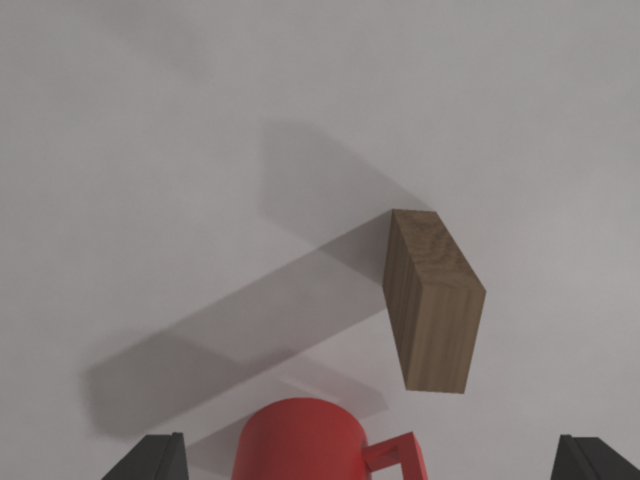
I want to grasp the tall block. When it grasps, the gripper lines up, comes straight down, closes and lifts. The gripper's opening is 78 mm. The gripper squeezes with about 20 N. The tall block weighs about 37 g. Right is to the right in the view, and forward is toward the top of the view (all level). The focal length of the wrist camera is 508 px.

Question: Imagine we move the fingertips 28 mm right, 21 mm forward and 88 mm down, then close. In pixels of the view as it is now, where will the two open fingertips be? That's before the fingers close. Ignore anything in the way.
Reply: [321, 222] and [540, 222]

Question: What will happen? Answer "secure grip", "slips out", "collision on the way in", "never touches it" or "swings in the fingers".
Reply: never touches it
